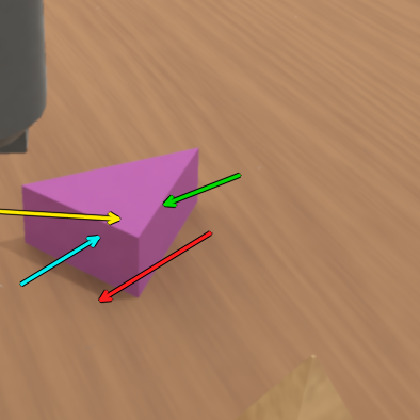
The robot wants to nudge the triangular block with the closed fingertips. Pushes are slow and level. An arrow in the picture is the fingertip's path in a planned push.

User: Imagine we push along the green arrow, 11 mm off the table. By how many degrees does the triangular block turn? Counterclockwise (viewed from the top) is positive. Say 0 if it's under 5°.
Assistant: 19
